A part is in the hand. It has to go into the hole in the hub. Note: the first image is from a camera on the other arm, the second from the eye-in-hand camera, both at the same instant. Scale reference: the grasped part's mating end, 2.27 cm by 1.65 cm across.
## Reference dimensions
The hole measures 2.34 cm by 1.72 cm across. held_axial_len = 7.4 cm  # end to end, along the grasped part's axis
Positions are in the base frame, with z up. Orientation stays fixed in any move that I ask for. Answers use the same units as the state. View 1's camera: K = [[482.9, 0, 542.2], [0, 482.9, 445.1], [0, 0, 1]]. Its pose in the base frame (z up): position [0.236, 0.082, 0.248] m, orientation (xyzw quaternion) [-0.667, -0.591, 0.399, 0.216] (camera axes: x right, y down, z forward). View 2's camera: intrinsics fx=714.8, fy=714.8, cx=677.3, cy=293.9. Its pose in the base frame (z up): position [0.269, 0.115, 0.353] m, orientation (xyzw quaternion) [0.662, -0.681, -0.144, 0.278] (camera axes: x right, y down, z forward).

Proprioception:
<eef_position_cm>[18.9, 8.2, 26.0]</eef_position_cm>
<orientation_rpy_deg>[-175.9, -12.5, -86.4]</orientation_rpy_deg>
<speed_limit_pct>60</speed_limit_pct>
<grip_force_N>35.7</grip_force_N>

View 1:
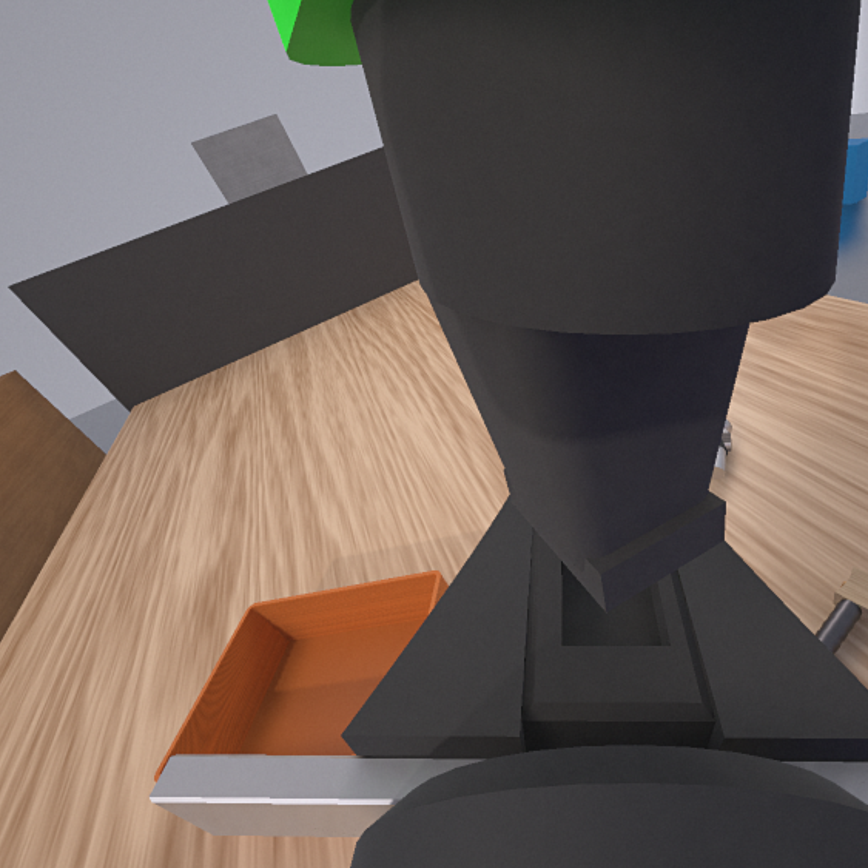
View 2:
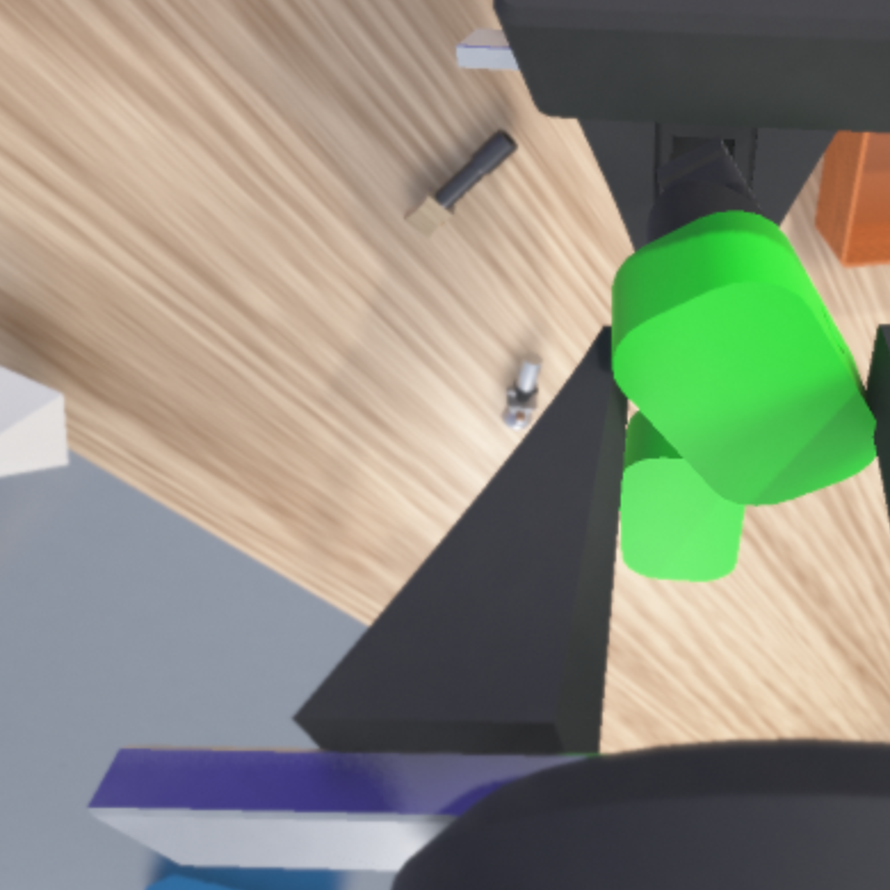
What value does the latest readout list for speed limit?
60%
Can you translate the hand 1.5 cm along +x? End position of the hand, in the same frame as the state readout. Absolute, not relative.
[20.4, 8.2, 26.0]
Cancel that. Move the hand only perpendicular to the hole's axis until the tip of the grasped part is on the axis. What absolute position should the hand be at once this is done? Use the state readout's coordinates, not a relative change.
[17.7, 8.4, 25.9]
